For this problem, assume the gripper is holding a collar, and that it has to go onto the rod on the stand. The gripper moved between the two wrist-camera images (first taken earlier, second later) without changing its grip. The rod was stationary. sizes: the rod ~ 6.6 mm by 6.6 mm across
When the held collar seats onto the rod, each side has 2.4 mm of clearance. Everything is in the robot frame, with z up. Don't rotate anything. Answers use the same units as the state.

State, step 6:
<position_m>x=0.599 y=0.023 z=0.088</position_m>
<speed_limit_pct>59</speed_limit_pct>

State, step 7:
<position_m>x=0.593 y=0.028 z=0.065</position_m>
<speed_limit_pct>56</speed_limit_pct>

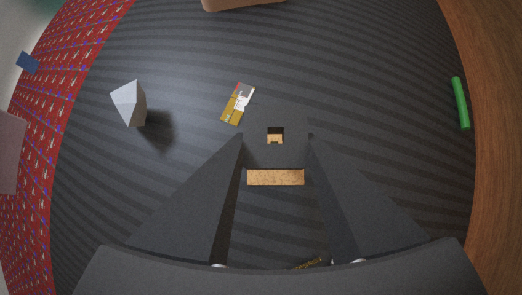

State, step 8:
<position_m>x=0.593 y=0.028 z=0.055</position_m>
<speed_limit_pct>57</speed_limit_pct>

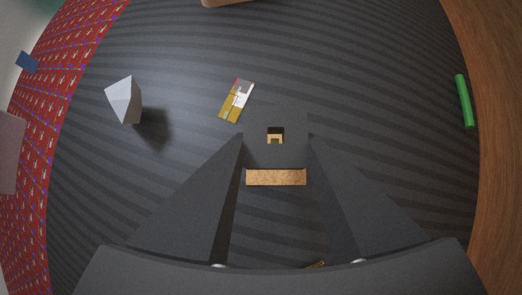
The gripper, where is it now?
x=0.593 y=0.028 z=0.055
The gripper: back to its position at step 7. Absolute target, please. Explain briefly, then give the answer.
Now at x=0.593 y=0.028 z=0.055
Move by x=0.000 y=0.000 z=0.010
x: 0.593 + 0.000 = 0.593
y: 0.028 + 0.000 = 0.028
z: 0.055 + 0.010 = 0.065
So: x=0.593 y=0.028 z=0.065
